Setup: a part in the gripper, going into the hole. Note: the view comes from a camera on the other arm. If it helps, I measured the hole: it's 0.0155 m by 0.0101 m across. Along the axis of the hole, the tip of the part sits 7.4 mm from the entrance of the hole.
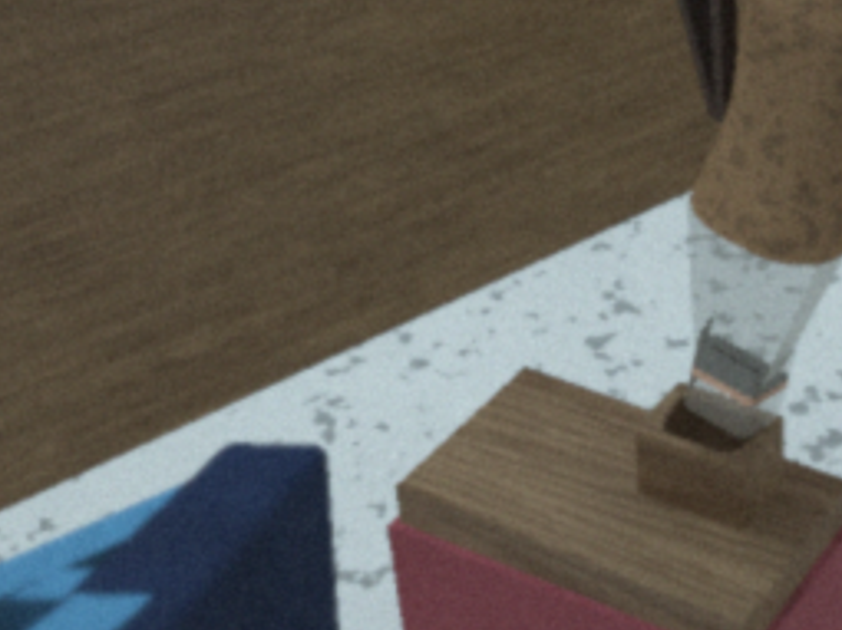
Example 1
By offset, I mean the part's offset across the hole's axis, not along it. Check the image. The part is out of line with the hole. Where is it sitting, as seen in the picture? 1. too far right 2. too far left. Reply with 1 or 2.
1
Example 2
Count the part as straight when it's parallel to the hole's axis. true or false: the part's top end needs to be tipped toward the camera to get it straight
false
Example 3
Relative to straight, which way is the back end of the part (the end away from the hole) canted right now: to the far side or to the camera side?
Camera side
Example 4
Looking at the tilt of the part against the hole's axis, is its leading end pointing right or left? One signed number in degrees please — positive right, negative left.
-9
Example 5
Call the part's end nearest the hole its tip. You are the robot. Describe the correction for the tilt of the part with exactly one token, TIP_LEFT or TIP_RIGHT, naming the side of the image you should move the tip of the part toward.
TIP_RIGHT
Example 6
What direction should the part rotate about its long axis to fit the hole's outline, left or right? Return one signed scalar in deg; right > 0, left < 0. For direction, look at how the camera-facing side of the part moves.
4
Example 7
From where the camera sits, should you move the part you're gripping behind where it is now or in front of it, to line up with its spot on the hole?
Behind
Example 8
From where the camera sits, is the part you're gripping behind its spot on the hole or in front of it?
In front
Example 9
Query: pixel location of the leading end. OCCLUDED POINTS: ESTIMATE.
[727, 409]
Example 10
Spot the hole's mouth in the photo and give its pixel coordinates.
[710, 423]
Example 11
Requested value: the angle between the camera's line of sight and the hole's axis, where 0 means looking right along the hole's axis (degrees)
51°
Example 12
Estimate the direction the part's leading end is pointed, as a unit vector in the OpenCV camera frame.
[-0.19, 0.74, 0.64]
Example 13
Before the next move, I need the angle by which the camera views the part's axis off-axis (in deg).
48°
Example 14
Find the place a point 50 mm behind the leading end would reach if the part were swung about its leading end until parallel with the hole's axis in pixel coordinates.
[731, 117]
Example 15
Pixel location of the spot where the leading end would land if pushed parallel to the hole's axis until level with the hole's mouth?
[727, 446]
